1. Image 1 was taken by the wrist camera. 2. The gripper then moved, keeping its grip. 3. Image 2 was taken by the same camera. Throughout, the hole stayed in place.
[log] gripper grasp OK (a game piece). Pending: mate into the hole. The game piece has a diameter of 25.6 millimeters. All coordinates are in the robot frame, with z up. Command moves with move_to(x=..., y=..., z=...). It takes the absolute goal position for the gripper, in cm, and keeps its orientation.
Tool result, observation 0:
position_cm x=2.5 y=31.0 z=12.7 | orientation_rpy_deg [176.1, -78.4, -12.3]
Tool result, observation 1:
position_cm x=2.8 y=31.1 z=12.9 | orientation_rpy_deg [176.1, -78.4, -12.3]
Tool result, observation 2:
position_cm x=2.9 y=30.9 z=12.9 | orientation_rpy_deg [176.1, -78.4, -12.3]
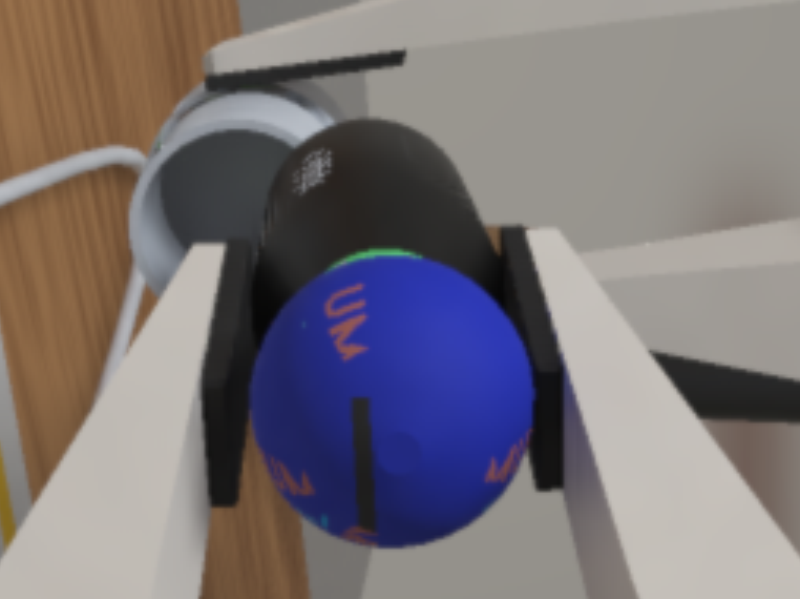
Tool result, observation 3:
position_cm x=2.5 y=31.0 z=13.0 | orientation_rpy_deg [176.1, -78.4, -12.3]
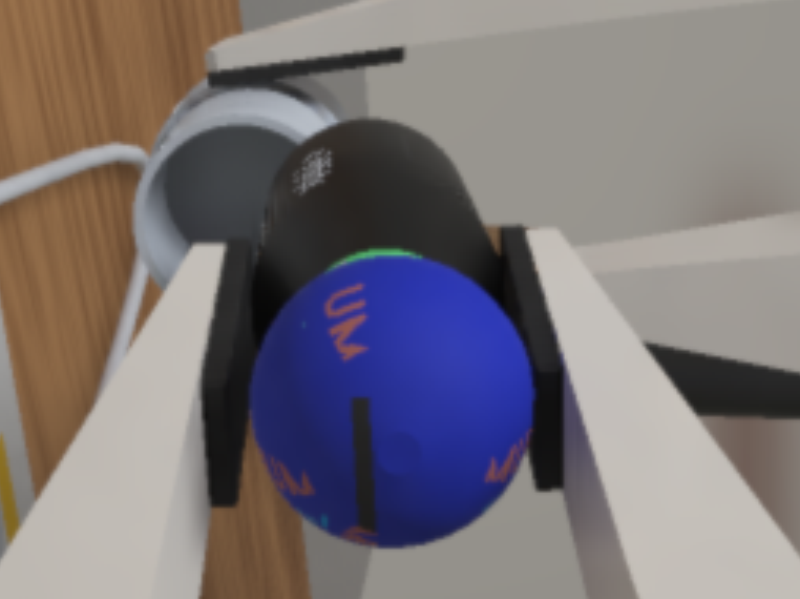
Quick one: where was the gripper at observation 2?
x=2.9 y=30.9 z=12.9

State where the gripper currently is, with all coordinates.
x=2.5 y=31.0 z=13.0
